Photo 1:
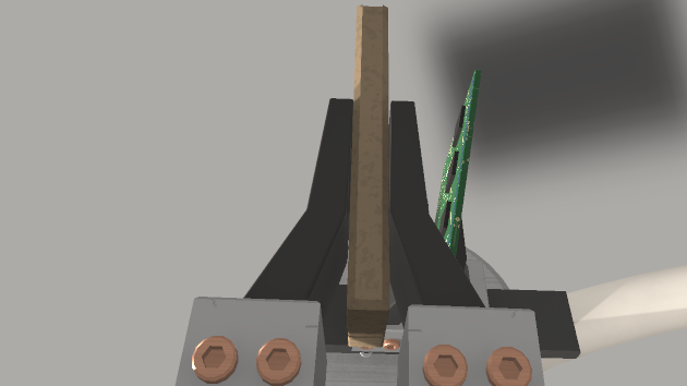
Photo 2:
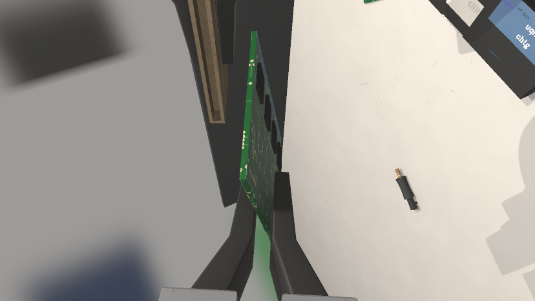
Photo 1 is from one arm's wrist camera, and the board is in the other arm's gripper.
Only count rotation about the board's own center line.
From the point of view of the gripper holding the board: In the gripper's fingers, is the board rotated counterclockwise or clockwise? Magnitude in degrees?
counterclockwise, 11 degrees
